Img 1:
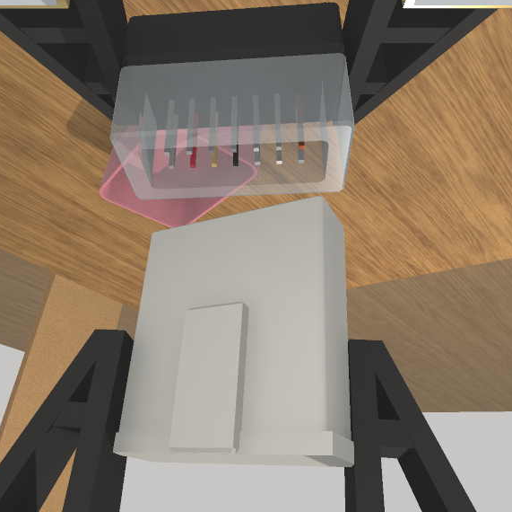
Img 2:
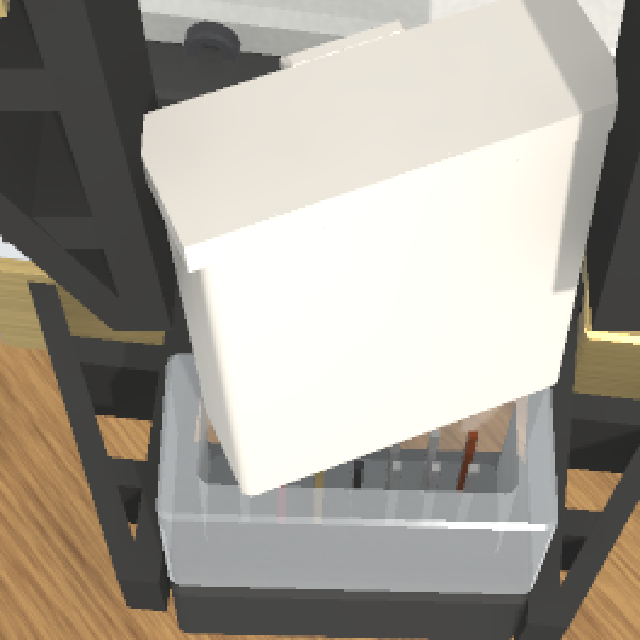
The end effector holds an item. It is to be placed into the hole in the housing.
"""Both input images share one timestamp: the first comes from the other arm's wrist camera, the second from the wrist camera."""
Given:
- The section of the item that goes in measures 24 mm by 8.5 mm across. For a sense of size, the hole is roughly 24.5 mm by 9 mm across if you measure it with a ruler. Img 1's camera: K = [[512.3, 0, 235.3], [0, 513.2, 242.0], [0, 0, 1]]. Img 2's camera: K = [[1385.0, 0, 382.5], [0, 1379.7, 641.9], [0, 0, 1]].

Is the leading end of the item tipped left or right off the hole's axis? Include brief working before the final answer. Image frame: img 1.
Leading end at [244, 229]
20 mm back along its center line: [233, 387]
If it were straight, that would be at [244, 387]
The difference has a component of 11.0 px left
At about 9.08 px/mm, that's 11.0 / 9.08 = 1.2 mm
Its tail end leans asin(1.2 / 20) = 3° that way, so its leading end points right
Answer: right
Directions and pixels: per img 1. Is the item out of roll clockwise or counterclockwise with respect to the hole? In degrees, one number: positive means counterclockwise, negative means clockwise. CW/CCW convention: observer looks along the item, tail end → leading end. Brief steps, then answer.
Across its leading end, its midline runs from [168, 245] to [334, 211]
Matched to the hole, that would run from [153, 228] to [339, 231]
So it's rolled about 23° counterclockwise
Answer: 23
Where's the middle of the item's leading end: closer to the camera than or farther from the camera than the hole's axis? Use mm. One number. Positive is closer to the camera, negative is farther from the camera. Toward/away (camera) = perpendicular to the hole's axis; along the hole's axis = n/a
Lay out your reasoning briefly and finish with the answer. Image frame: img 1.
Img 1: leading end at [244, 229], hole at [234, 166]
Img 2: leading end at [382, 394], hole at [359, 437]
Let g be the gap along the axis, d the offset away from img 1's camera, and s the offset to the right in img 1
s ≈ 1.4 mm
In img 1 it looks 8.0 mm out along the axis: 0.8 g + 0.6 d - 0.01 s = 8.0
In img 2 it looks 3.2 mm out along the axis: 0.52 g - 0.85 d - 0.01 s = 3.2
Solving: g = 8.8 mm, d = 1.6 mm
Answer: -1.6
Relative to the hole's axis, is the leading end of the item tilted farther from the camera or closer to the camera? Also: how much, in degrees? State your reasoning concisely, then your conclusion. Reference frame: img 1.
If it were straight, the item would be seen about 60° from end-on
It's seen about 60° from end-on
Its tail end leans 60 - 60 = 0°
Answer: 0°
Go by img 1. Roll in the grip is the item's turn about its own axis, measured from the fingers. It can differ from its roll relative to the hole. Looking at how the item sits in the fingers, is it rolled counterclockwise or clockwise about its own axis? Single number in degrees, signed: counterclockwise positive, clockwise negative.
23
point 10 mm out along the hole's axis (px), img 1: [233, 231]
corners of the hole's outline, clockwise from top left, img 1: [136, 149], [329, 140], [324, 182], [152, 189]
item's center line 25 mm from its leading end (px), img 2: [382, 139]
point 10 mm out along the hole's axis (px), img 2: [366, 363]
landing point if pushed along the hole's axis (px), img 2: [375, 457]
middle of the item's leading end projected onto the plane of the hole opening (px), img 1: [244, 173]
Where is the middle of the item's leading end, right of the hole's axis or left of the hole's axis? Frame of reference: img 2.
right
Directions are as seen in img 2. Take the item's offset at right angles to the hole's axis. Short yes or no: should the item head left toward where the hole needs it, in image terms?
Yes
